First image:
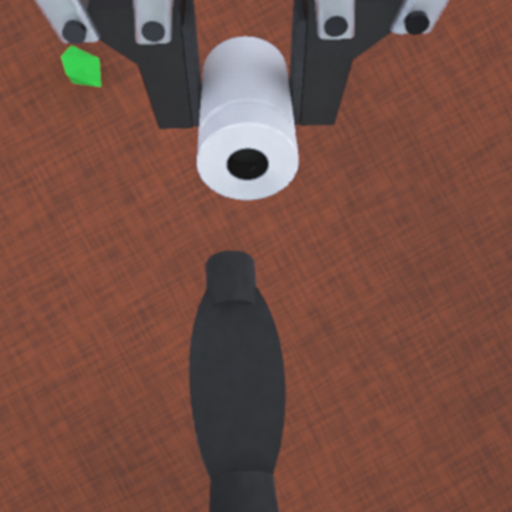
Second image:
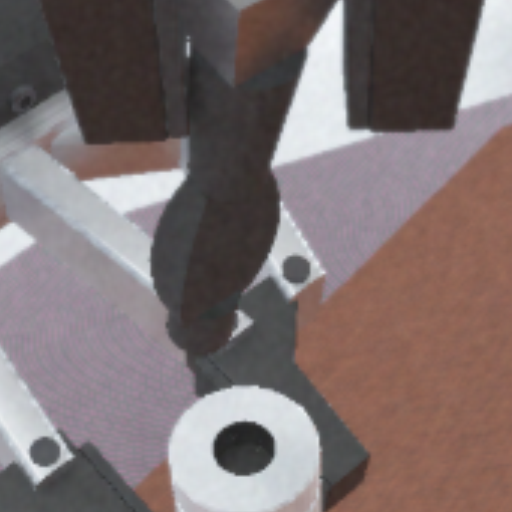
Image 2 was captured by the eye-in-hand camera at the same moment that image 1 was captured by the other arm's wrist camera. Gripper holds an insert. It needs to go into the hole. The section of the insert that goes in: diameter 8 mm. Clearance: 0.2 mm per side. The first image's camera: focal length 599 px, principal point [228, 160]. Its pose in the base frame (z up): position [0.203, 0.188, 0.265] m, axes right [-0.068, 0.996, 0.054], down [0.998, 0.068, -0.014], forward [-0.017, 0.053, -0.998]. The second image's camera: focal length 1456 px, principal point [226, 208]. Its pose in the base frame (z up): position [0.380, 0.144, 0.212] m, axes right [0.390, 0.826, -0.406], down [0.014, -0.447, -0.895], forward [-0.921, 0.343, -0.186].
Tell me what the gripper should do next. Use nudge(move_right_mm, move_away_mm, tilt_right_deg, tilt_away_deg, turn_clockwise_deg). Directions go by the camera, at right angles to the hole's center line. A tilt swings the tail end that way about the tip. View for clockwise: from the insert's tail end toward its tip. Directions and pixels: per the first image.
nudge(3.4, 2.6, -3, -10, 0)
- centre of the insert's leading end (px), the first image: [229, 262]
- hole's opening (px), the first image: [247, 164]
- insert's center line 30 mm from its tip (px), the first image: [241, 463]
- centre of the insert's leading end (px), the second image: [199, 327]
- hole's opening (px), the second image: [244, 447]
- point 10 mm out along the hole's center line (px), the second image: [240, 406]
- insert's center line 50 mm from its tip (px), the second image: [248, 50]
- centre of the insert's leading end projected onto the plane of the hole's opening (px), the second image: [212, 450]
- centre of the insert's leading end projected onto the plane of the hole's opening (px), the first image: [230, 154]
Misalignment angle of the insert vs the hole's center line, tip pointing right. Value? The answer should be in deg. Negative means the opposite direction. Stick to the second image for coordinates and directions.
-8
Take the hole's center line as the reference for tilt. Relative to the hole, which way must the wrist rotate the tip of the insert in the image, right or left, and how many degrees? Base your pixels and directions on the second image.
Right, 8 degrees
